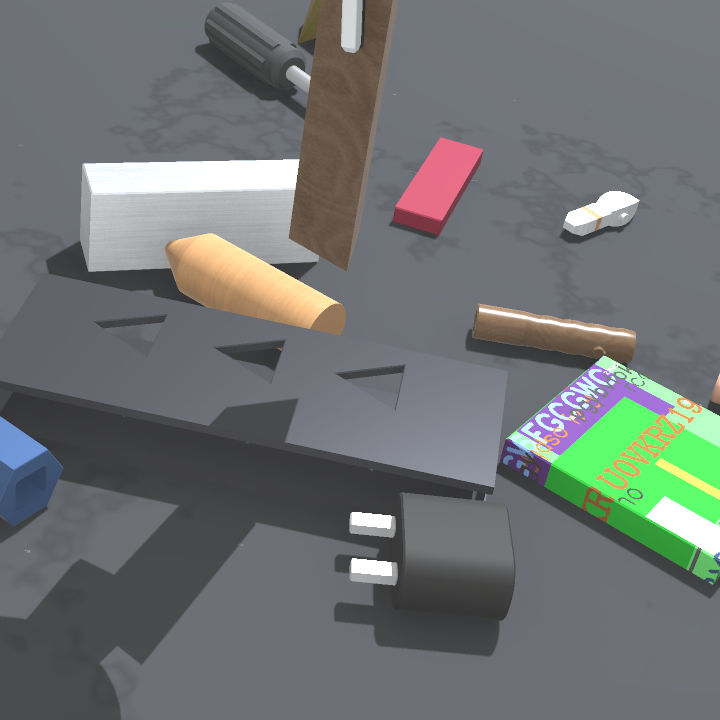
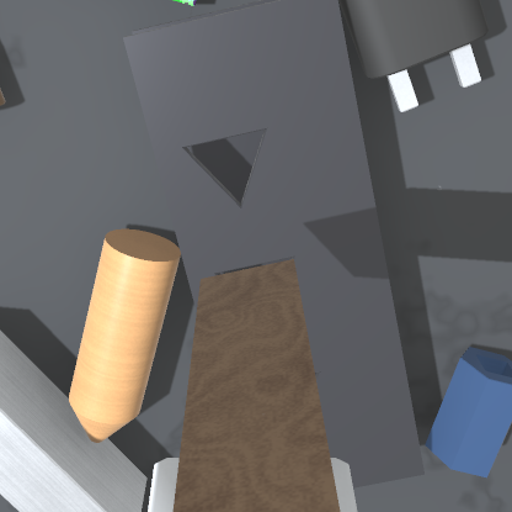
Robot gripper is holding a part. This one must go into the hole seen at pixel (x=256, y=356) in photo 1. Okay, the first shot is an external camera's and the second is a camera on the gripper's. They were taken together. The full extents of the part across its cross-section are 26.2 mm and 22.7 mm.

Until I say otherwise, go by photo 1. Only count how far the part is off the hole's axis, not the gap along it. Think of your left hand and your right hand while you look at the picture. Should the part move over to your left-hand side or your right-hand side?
It should move over to the left-hand side.

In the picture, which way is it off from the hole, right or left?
right

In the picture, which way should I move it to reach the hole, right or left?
left

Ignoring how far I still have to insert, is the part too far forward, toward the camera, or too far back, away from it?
It's too far forward.

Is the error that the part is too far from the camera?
No

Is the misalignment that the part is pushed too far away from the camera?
No
